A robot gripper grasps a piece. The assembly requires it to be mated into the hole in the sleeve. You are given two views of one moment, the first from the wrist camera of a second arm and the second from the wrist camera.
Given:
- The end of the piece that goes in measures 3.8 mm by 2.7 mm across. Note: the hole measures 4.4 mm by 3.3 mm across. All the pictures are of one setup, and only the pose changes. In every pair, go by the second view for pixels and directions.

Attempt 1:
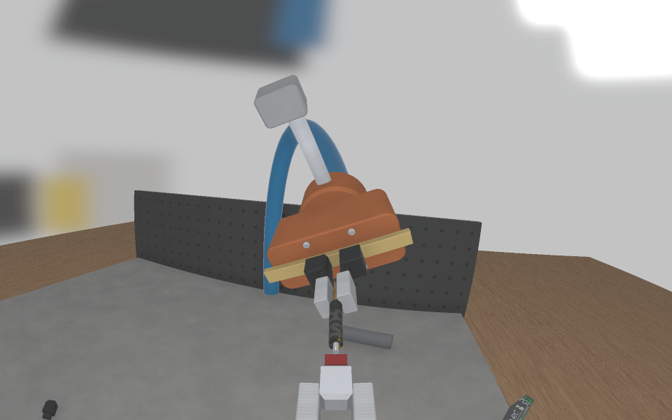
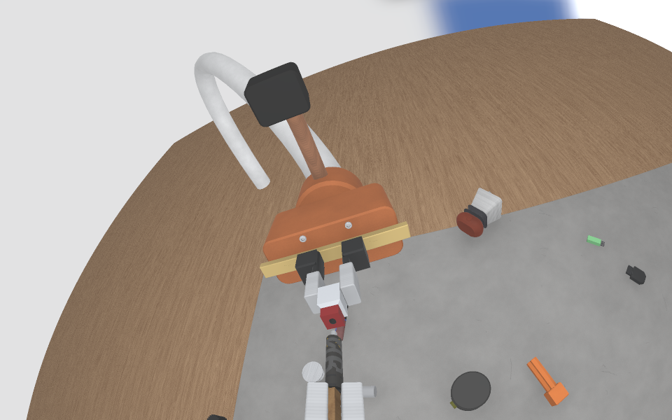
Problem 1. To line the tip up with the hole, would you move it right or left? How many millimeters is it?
Left, 0.6 mm

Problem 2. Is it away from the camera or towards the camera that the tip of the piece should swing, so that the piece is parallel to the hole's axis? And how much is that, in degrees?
0°
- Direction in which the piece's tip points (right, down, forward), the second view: [-0.01, -0.42, 0.91]
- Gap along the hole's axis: 6.6 mm

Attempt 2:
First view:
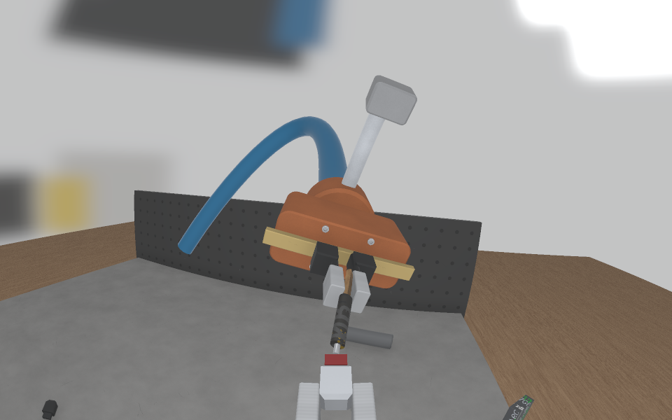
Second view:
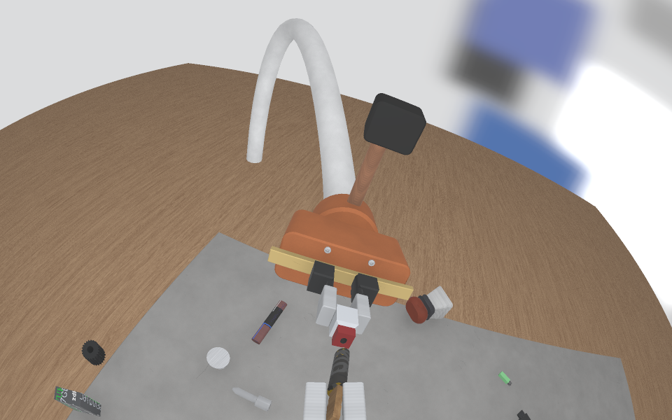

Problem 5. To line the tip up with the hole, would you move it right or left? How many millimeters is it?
Right, 0.5 mm

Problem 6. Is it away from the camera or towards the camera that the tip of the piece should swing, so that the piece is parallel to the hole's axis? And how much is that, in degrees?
Towards, 16°
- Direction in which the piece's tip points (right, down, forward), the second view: [0.10, -0.06, 0.99]
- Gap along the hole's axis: 5.5 mm

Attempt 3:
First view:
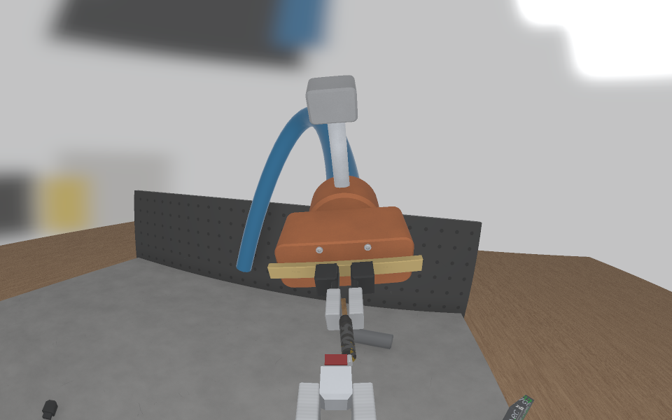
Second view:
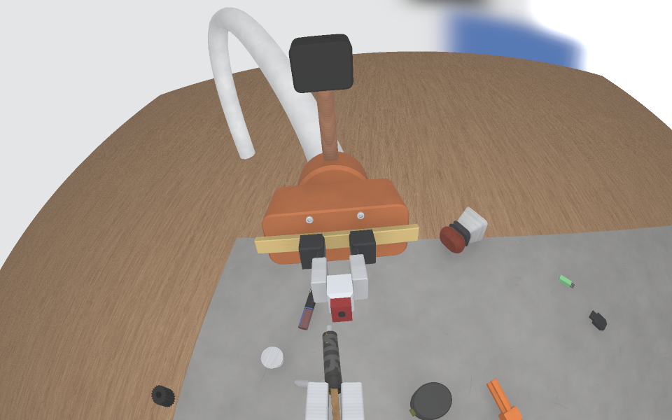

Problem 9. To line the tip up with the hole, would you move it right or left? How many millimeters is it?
Right, 6.4 mm

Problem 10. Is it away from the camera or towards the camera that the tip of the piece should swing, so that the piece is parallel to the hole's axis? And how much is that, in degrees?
Away, 6°
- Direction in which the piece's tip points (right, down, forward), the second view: [-0.08, -0.54, 0.84]
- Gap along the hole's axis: 2.3 mm

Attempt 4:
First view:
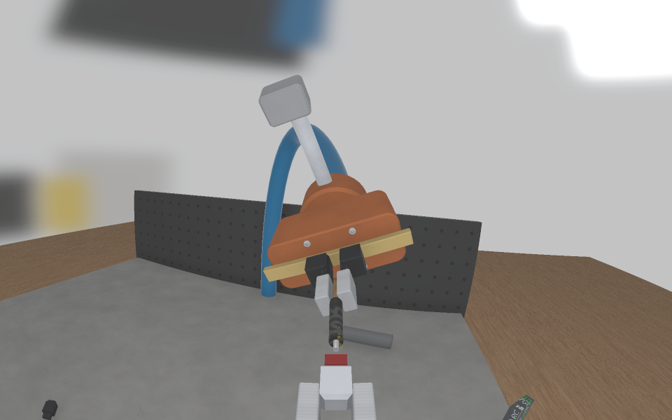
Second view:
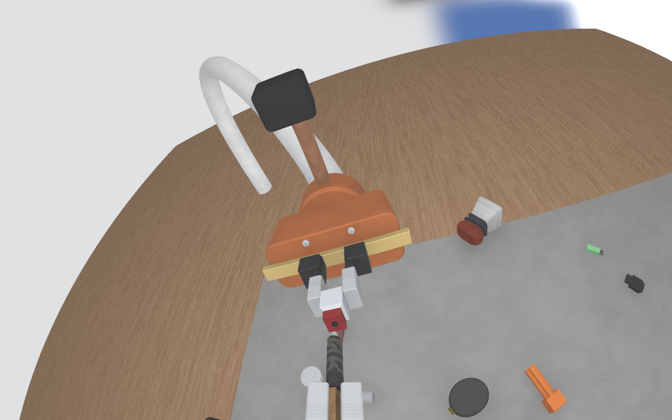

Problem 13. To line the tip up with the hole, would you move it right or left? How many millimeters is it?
0.0 mm

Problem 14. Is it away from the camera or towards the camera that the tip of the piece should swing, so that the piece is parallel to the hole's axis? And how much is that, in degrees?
0°
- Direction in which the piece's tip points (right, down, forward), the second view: [0.00, -0.39, 0.92]
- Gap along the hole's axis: 6.9 mm

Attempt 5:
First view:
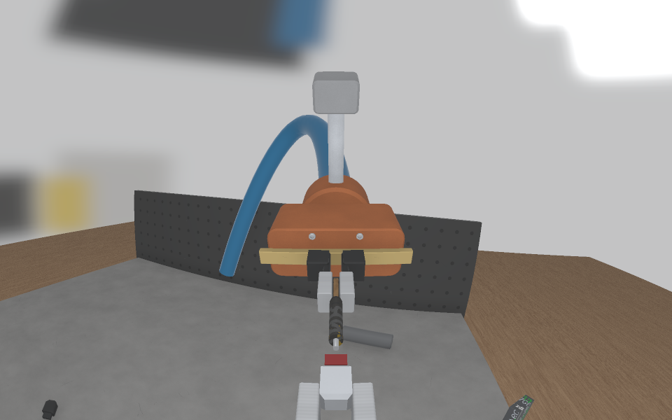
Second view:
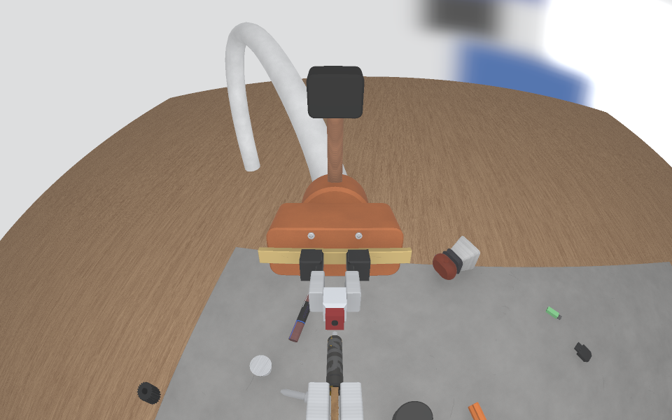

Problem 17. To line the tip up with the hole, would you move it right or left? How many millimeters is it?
0.0 mm

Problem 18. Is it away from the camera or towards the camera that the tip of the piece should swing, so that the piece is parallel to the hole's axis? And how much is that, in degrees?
0°
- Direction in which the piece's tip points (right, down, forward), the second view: [0.00, -0.39, 0.92]
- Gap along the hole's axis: 7.8 mm

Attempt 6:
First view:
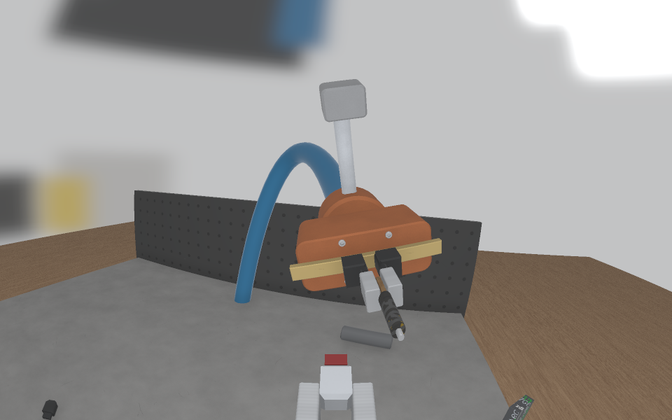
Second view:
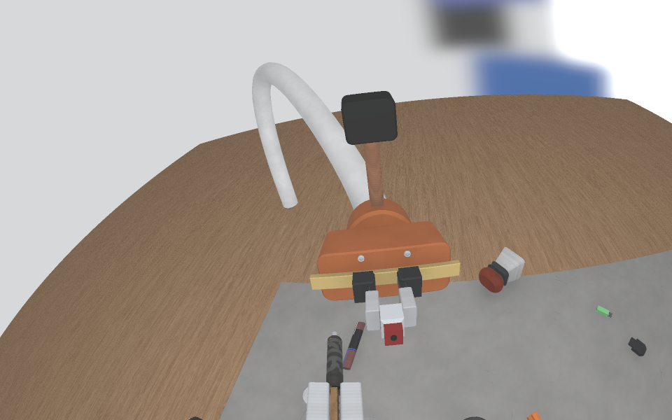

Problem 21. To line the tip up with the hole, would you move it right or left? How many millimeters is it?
Right, 30.8 mm

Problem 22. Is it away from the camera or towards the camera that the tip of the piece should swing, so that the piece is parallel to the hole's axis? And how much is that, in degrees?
Away, 7°
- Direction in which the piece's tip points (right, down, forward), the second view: [0.00, -0.39, 0.92]
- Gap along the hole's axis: 4.6 mm
